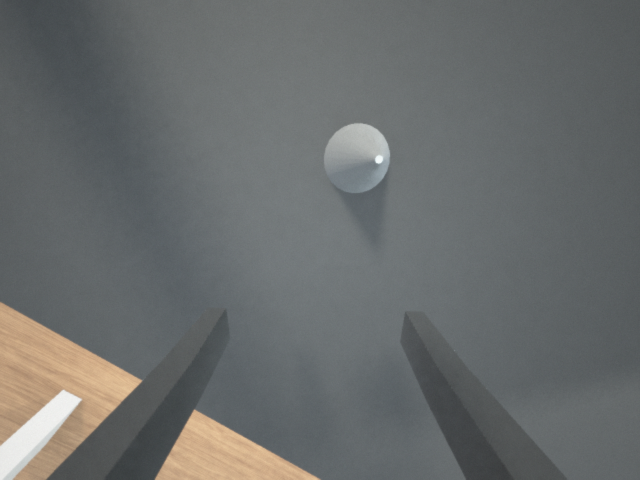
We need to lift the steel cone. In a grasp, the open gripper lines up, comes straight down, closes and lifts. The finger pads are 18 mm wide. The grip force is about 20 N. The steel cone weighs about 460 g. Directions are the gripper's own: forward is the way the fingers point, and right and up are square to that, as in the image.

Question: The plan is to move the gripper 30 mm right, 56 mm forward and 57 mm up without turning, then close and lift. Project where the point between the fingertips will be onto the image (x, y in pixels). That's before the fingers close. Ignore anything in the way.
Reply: (366, 189)

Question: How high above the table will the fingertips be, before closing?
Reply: 53 mm

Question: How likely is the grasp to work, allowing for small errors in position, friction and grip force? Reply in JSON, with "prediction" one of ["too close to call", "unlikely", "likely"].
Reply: {"prediction": "unlikely"}
